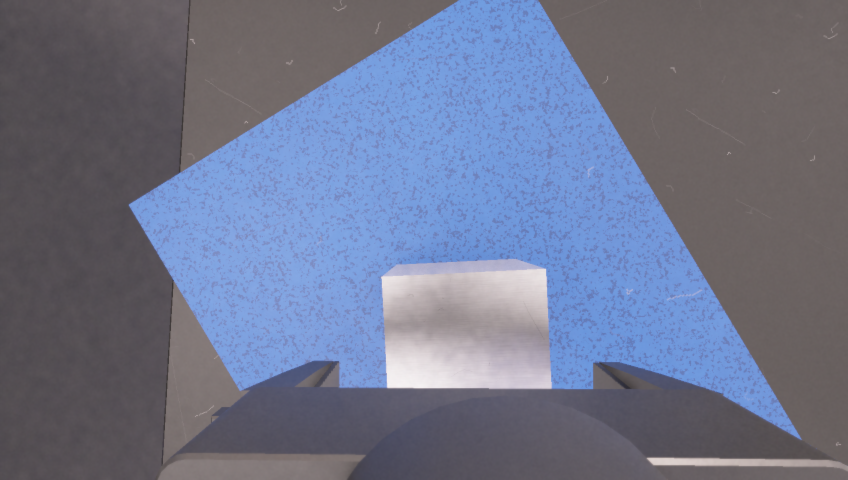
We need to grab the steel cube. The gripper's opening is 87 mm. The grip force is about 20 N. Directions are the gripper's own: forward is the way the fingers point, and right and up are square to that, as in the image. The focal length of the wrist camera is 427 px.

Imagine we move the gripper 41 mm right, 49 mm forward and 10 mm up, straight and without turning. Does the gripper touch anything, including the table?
Yes

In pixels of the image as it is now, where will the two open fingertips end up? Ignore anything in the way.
[451, 323] and [643, 324]

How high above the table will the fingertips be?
30 mm
